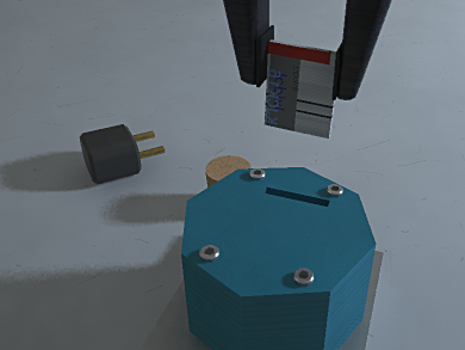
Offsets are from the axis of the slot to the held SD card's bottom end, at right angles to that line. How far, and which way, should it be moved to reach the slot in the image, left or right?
1.2 mm right
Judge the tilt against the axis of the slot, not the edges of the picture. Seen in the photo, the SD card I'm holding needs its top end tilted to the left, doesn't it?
Yes
